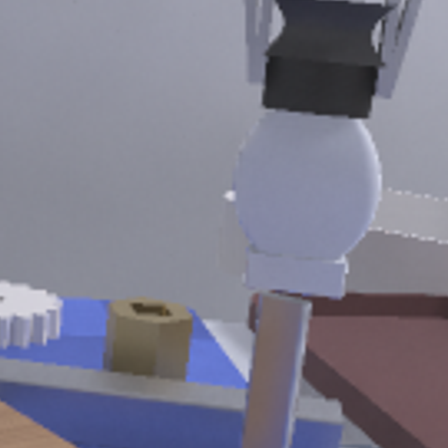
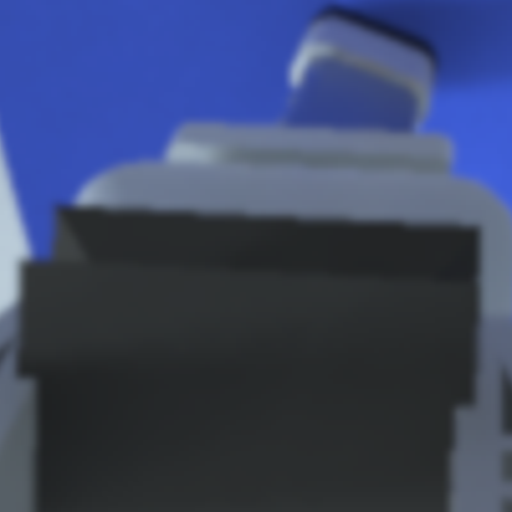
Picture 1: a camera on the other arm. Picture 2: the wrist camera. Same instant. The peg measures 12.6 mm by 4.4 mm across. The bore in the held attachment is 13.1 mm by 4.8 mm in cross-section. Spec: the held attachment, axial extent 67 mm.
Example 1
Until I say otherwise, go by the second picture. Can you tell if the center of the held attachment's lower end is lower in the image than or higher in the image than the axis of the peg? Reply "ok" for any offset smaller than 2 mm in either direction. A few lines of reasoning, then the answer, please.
Leading end at (312,213), peg at (329,194)
Gap along the axis ≈ 2.8 mm
Pushed straight on, it lands at (314,206)
Its miss has a component of 12.5 px down in the image
Scale that way ≈ 11.49 px/mm
Offset = 12.5 / 11.49 = 1.1 mm
Final answer: ok
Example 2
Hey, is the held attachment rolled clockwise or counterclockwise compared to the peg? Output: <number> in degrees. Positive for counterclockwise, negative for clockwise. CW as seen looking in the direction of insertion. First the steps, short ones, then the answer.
Across its leading end, its midline runs from (175,206) to (449,219)
Matched to the peg, that would run from (185,161) to (439,264)
So it's rolled about 20° counterclockwise
Final answer: 20
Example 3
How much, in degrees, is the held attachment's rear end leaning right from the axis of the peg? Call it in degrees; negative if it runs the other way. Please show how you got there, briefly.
Leading end at (312,213)
50 mm back along its center line: (264,399)
If it were straight, that would be at (260,373)
The difference has a component of 4.4 px right
At about 15.13 px/mm, that's 4.4 / 15.13 = 0.3 mm
Its rear end leans asin(0.3 / 50) = 0° that way
Final answer: 0
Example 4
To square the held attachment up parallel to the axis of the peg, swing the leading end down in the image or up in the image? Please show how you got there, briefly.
Leading end at (312,213)
50 mm back along its center line: (264,399)
If it were straight, that would be at (260,373)
The difference has a component of 25.2 px down in the image
At about 14.5 px/mm, that's 25.2 / 14.5 = 1.7 mm
Its rear end leans asin(1.7 / 50) = 2° that way, so its leading end points up in the image
Final answer: Down
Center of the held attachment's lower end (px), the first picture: (292,286)
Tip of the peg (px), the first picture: (285,297)
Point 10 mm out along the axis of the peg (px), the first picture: (291,257)
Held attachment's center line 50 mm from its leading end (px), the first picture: (319,76)
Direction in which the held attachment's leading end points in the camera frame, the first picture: [-0.10, 0.97, 0.21]
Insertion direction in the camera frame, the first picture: [-0.11, 0.96, 0.25]
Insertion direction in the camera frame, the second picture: [0.11, -0.08, 0.99]
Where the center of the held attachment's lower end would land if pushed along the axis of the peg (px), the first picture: (290,297)
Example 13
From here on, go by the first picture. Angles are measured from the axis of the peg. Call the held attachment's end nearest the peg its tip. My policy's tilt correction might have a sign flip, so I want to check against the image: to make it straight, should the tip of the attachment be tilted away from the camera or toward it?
The tip should be tilted away from the camera.
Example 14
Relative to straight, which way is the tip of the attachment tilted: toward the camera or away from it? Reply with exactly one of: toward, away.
toward
